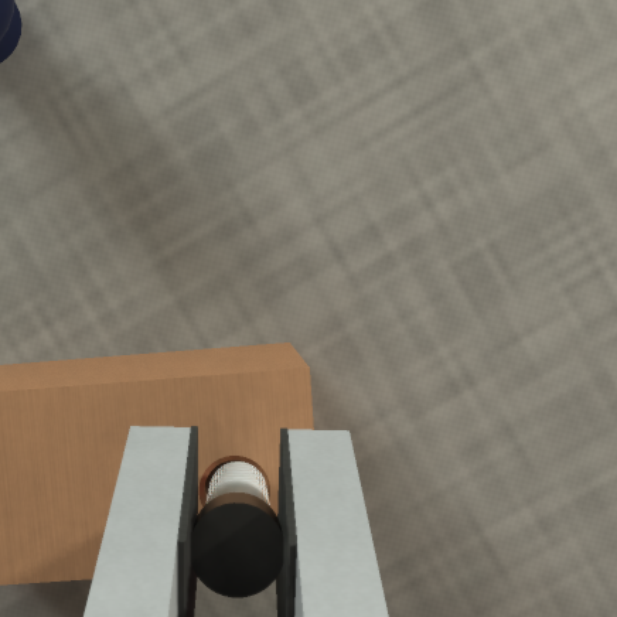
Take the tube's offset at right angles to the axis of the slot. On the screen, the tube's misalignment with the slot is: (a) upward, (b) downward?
(a) upward

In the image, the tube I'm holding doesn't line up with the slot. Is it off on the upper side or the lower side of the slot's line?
upper

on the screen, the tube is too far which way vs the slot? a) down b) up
b

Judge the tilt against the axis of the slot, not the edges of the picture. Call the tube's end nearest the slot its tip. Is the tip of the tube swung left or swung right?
It's swung right.

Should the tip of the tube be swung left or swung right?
It should be swung left.

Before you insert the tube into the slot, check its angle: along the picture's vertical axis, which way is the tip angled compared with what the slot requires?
Down

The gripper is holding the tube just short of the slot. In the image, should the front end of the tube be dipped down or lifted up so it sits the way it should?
up
